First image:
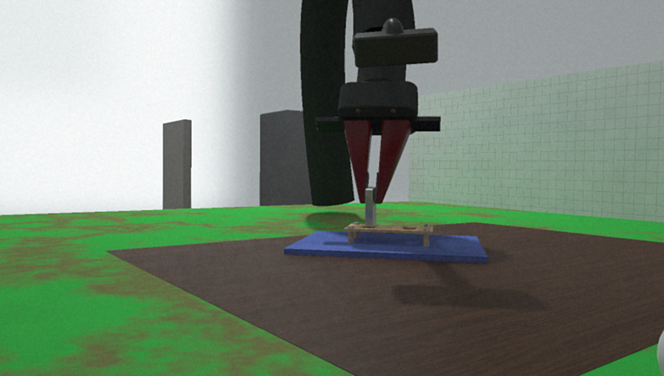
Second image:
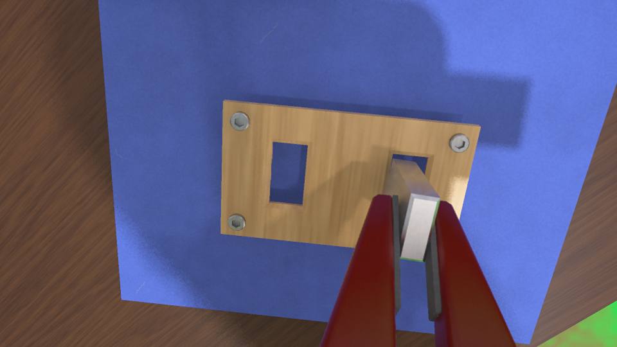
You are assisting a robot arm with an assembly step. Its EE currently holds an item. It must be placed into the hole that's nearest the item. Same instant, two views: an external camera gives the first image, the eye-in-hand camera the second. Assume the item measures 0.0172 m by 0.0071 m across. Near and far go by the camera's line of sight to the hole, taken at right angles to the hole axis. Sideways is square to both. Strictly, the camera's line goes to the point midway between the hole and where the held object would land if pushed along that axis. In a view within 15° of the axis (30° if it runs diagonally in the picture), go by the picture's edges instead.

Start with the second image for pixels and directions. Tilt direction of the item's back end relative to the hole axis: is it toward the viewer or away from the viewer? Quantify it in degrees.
toward, 5°
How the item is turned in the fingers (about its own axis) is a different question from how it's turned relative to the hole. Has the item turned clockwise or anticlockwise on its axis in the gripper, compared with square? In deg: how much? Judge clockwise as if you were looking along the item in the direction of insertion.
clockwise, 3°
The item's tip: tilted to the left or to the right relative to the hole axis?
left
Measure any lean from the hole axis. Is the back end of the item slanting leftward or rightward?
It slants rightward.
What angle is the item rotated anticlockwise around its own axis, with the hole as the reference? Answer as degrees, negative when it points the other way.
-3
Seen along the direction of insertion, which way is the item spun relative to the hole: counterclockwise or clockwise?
It's spun clockwise.
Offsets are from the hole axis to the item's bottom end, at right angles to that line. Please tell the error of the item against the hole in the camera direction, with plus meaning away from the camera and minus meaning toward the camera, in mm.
-2.0 mm
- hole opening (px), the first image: (368, 226)
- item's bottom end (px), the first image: (370, 225)
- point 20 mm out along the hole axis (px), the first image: (368, 205)
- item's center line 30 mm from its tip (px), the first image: (370, 193)
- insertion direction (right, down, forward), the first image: [-0.01, 1.00, 0.04]
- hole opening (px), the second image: (405, 188)
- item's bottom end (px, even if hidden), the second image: (398, 185)
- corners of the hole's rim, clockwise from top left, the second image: (393, 154), (429, 158), (417, 219), (383, 215)
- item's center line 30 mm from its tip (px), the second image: (414, 221)
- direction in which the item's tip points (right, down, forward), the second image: [0.05, -0.28, 0.96]
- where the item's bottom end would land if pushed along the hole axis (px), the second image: (397, 184)
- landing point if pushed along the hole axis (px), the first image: (370, 226)
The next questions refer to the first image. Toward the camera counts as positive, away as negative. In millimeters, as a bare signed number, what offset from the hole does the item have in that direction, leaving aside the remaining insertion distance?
1.3
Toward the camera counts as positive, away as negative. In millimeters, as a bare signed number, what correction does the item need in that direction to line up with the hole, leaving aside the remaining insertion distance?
-1.3
